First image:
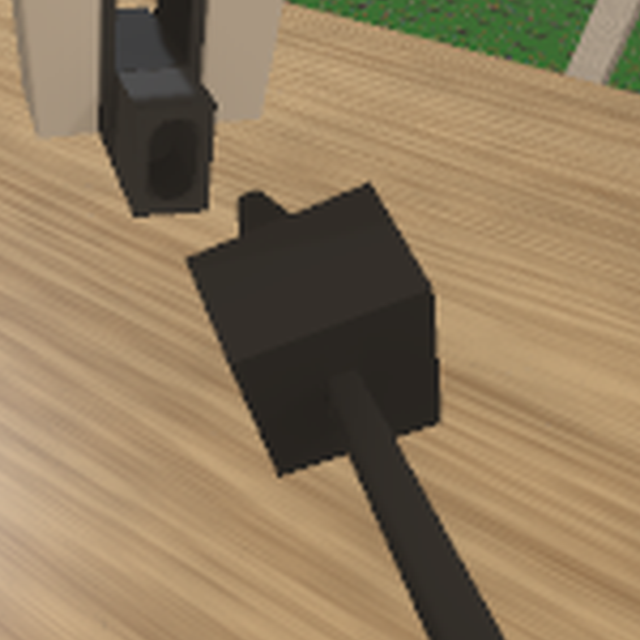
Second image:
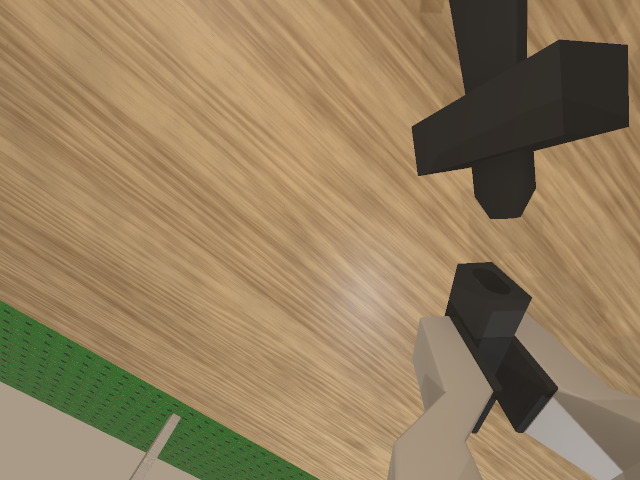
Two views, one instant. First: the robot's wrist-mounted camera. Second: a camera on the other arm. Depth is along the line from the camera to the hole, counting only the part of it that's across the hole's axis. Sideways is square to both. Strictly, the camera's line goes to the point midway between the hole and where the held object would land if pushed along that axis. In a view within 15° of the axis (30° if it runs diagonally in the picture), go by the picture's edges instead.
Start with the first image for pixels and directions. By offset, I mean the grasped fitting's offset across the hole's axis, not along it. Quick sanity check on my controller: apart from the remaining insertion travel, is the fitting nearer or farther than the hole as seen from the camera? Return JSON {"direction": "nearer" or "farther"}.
{"direction": "nearer"}

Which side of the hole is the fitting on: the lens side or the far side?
the lens side

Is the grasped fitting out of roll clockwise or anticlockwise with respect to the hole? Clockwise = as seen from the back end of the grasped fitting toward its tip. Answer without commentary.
anticlockwise

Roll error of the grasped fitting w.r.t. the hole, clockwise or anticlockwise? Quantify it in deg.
23° anticlockwise

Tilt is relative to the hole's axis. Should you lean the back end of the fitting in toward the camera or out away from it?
toward
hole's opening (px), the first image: (173, 162)
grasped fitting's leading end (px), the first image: (252, 205)
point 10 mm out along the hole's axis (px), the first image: (191, 195)
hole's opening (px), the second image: (490, 278)
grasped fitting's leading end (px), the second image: (504, 217)
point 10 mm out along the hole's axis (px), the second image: (501, 248)
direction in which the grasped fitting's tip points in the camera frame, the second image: [0.18, 0.98, 0.12]
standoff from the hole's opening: 20.5 mm
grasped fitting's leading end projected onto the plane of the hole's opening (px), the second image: (481, 287)
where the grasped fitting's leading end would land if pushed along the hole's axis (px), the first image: (207, 137)

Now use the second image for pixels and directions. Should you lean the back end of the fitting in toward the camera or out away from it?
toward
